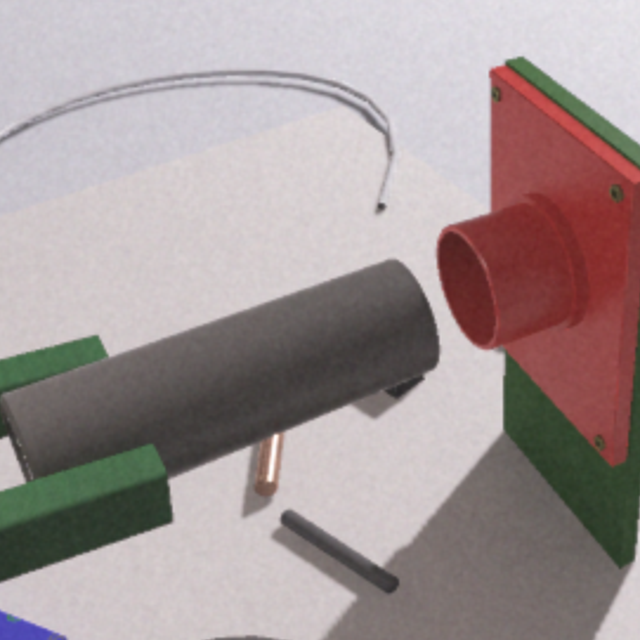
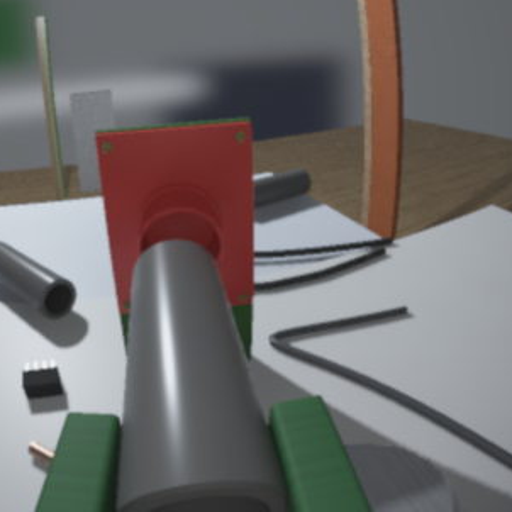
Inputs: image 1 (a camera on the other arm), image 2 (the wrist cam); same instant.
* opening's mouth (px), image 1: [465, 288]
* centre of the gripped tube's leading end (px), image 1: [409, 315]
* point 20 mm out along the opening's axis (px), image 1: [399, 311]
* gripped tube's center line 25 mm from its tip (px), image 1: [324, 347]
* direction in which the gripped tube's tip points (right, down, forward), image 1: [0.80, -0.31, 0.52]
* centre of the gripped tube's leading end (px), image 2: [175, 277]
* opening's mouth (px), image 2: [180, 248]
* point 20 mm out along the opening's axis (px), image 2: [181, 272]
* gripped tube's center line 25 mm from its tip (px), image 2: [180, 315]
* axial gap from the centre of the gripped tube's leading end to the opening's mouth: 16 mm
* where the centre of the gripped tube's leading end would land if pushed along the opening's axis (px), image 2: [175, 258]
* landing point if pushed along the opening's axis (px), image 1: [461, 297]
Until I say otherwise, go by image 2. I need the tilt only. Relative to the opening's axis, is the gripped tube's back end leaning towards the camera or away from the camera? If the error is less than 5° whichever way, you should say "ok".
ok
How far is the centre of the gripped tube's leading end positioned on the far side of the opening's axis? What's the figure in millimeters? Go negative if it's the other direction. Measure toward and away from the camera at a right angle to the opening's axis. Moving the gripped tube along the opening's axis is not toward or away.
+5
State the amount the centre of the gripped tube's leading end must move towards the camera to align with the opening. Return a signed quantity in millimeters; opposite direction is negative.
+5
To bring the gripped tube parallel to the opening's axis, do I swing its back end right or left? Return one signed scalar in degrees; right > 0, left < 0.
-3
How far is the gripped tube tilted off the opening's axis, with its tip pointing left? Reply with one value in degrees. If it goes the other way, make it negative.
+3
